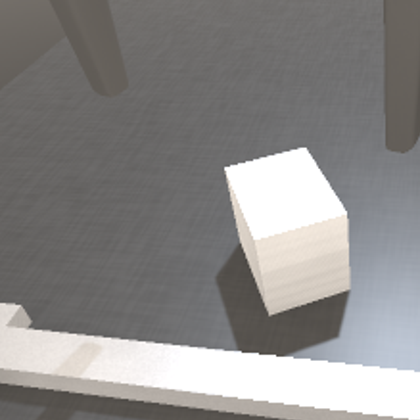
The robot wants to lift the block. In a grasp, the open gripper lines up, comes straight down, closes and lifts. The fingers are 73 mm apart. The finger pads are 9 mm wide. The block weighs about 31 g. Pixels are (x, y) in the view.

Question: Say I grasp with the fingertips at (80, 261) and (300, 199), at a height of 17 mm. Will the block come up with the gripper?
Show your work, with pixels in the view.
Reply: Way in: a finger hits the block at (312, 165).
Answer: No
